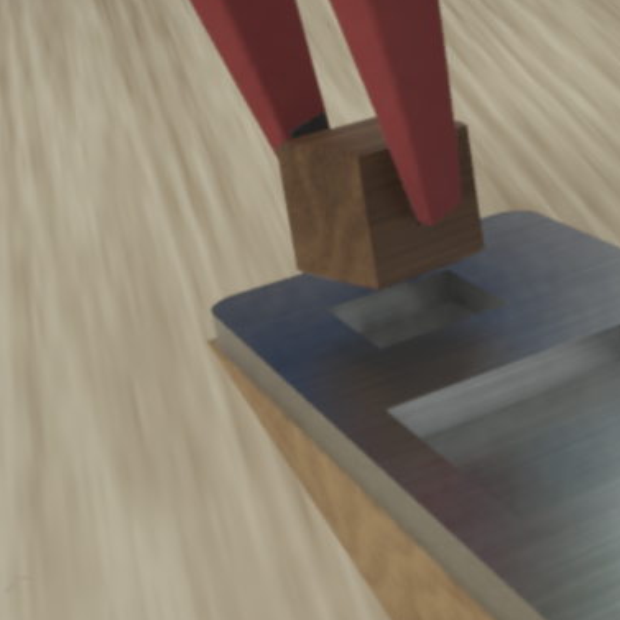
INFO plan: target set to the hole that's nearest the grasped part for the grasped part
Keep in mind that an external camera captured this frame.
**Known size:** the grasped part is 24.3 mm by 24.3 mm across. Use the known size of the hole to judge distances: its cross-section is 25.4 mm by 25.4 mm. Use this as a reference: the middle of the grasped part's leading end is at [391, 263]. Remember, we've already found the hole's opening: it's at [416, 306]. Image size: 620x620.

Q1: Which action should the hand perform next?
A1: Tilt the grasped part's rear end 3 degrees to the near side, pivoting on its leading end. Twist it 15 degrees clockwise, as seen from its rear end. Shift the grasped part 3.1 mm right and 2.5 mm to the near side. Then slide it straight in.
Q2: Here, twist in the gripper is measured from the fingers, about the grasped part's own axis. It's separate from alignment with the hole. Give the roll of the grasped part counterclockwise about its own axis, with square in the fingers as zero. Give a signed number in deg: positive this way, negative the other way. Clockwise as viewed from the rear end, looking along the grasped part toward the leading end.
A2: -5
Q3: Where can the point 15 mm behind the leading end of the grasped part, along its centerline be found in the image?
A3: [379, 184]
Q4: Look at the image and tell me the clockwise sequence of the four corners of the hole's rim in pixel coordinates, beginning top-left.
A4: [326, 308], [447, 269], [509, 303], [380, 348]
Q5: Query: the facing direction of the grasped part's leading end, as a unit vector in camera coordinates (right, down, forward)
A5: [0.11, 0.97, 0.23]
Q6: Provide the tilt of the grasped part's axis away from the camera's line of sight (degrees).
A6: 74
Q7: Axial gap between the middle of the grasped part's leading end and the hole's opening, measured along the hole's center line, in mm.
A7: 8.1 mm
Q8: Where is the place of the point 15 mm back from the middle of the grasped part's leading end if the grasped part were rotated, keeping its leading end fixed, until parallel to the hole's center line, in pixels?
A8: [377, 185]
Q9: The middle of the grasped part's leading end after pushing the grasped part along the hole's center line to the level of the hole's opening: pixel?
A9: [398, 304]
